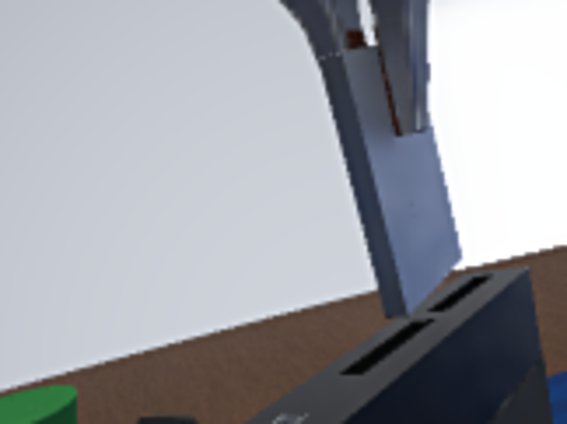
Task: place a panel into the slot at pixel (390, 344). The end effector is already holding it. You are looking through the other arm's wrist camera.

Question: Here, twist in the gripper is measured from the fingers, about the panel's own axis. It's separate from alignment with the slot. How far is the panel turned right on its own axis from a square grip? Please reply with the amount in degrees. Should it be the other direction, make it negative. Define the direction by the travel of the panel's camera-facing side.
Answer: 1

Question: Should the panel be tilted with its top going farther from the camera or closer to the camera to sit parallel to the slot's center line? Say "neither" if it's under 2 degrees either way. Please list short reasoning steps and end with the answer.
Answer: If it were straight, the panel would be seen about 79° from end-on
It's seen about 73° from end-on
Its top leans 79 - 73 = 6° closer to the camera, so its leading end points farther from the camera
Final answer: farther

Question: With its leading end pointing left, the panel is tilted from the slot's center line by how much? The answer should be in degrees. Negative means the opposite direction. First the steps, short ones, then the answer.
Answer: Leading end at [427, 286]
50 mm back along its center line: [382, 102]
If it were straight, that would be at [392, 100]
The difference has a component of 10.0 px left
At about 3.92 px/mm, that's 10.0 / 3.92 = 2.6 mm
Its top leans asin(2.6 / 50) = 3° that way, so its leading end points right
Final answer: -3

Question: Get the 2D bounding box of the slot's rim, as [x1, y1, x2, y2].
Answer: [336, 319, 436, 375]

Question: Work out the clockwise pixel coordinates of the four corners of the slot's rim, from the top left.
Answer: [336, 375], [412, 320], [436, 319], [364, 374]

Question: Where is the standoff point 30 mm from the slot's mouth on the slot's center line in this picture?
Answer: [367, 227]

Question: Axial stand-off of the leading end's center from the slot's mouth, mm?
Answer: 9.9 mm

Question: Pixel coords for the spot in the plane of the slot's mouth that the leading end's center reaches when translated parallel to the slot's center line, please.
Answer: [434, 322]

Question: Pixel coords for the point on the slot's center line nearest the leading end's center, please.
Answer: [383, 306]

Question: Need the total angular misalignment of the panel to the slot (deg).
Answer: 6
